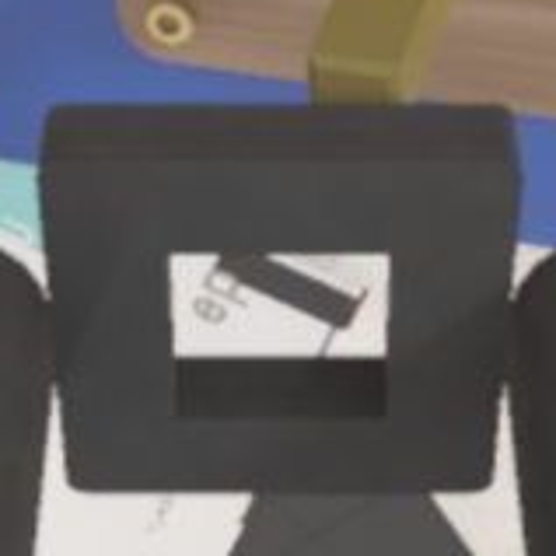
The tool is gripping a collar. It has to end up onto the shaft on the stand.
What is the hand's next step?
Tilt the collar's rear end 15° to the left and 5° further from the camera, pivoting on its leading end. Move the collar 10.3 mm nearer to the camera. Then slide it straight on.
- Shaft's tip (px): x=351, y=102
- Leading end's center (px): x=279, y=277
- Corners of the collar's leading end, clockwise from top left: x=41, y=100, x=517, y=100, x=486, y=432, x=72, y=432
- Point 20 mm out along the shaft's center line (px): x=274, y=286
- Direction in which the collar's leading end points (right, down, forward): [0.00, -0.65, 0.76]
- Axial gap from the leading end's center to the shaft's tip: 8.7 mm
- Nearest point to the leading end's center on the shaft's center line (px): x=319, y=178
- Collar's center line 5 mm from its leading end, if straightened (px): x=260, y=324
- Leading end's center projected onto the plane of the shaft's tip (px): x=311, y=201
